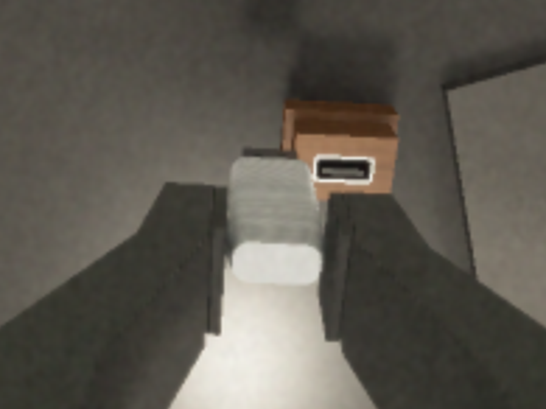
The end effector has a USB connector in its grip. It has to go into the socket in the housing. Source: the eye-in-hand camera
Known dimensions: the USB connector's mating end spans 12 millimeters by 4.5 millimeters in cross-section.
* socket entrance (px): (343, 169)
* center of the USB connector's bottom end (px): (268, 158)
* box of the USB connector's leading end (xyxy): [241, 146, 297, 169]
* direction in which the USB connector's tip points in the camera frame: [0.02, -0.48, 0.88]
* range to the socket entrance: 18.0 cm
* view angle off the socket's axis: 20 degrees
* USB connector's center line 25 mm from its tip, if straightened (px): (271, 199)
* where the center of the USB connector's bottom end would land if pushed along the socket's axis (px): (268, 149)
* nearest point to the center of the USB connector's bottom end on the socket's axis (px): (346, 178)
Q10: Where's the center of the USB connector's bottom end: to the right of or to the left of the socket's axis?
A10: left
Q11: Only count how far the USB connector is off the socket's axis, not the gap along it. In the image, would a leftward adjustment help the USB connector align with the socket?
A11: No
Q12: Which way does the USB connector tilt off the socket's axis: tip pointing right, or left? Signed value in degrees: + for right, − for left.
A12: 0
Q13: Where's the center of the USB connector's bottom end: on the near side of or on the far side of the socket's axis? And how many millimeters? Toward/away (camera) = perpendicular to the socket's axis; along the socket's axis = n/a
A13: 8.6 mm to the near side
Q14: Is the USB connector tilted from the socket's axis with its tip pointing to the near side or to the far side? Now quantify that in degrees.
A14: 0 degrees
